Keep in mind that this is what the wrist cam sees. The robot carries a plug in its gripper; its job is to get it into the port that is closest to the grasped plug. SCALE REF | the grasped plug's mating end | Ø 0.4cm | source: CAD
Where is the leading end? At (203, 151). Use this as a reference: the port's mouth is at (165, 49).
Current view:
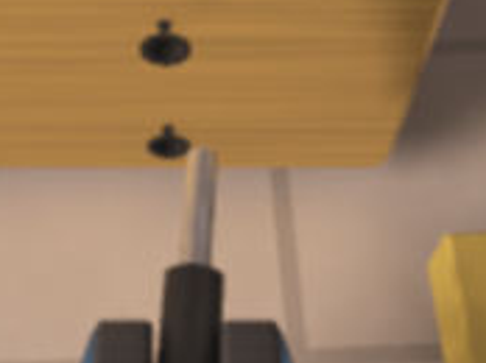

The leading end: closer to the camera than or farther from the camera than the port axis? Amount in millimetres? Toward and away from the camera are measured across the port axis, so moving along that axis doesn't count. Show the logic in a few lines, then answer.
Leading end at (203, 151), port at (165, 49)
Gap along the axis ≈ 13.7 mm
Pushed straight in, it lands at (202, 65)
Its miss has a component of 15.8 px farther from the camera
Scale that way ≈ 4.69 px/mm
Offset = 15.8 / 4.69 = 3.4 mm
Final answer: 3.4 mm farther
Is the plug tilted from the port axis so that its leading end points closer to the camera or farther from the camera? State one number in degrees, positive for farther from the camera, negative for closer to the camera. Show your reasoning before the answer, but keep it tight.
If it were straight, the plug would be seen about 57° from end-on
It's seen about 58° from end-on
Its rear end leans 58 - 57 = 1° farther from the camera, so its leading end points closer to the camera
Final answer: -1
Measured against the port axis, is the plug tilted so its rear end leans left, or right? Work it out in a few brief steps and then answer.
Leading end at (203, 151)
20 mm back along its center line: (193, 291)
If it were straight, that would be at (204, 291)
The difference has a component of 11.3 px left
At about 8.25 px/mm, that's 11.3 / 8.25 = 1.4 mm
Its rear end leans asin(1.4 / 20) = 4° that way, so its leading end points right
Final answer: left
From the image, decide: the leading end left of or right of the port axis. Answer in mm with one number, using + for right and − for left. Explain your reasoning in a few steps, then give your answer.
Leading end at (203, 151), port at (165, 49)
Gap along the axis ≈ 13.7 mm
Pushed straight in, it lands at (202, 65)
Its miss has a component of 37.3 px right
Scale that way ≈ 7.42 px/mm
Offset = 37.3 / 7.42 = 5.0 mm
Final answer: 5.0
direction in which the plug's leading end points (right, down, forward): [0.07, -0.91, 0.42]
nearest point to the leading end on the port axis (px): (164, 136)
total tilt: 4 degrees
